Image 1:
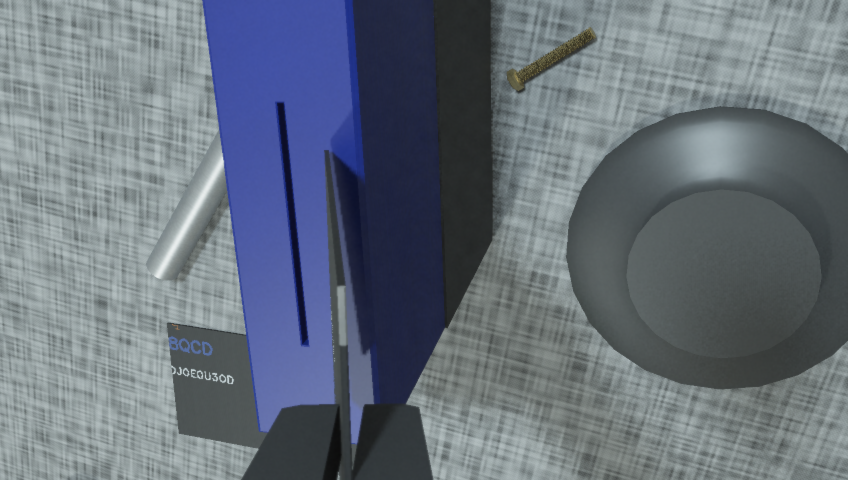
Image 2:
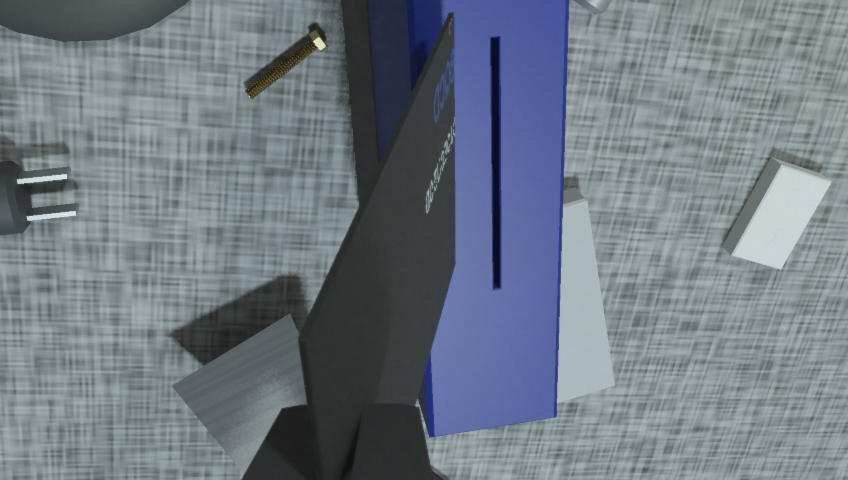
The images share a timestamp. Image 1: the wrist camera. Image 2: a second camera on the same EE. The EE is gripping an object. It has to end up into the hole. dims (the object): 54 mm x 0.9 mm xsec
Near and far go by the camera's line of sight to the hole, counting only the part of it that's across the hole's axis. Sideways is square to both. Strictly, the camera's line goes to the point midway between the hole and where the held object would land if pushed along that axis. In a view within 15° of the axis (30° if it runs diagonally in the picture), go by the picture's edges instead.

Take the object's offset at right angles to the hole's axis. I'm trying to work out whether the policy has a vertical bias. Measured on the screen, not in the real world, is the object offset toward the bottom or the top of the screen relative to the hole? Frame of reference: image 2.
Top
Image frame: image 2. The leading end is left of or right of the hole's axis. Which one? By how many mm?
10.1 mm left
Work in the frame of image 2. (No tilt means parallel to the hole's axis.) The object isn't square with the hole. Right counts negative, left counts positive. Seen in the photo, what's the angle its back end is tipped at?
22°
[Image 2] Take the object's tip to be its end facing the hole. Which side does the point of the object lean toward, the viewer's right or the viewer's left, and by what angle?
The viewer's right, 22°
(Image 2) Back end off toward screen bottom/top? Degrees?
Toward screen bottom, 8°
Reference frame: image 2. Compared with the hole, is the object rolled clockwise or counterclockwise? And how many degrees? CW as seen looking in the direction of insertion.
1° clockwise
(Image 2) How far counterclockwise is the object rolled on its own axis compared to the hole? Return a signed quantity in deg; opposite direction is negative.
-1
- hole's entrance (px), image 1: [293, 231]
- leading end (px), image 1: [331, 280]
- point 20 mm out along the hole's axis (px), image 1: [252, 270]
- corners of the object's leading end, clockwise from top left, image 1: [324, 156], [329, 156], [338, 395], [334, 395]
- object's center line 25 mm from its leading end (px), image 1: [335, 323]
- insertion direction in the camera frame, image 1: [0.26, -0.38, 0.89]
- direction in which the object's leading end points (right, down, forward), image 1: [-0.12, -0.26, 0.96]
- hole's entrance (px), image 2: [496, 172]
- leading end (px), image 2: [452, 148]
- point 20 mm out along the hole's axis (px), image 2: [524, 214]
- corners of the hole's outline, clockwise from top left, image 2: [491, 42], [499, 41], [500, 285], [493, 286]
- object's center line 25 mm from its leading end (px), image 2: [427, 221]
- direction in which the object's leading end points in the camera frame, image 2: [0.20, -0.57, 0.80]
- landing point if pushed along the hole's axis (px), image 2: [447, 139]
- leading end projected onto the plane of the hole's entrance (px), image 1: [340, 270]
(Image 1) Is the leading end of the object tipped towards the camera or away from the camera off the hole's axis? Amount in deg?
21° away
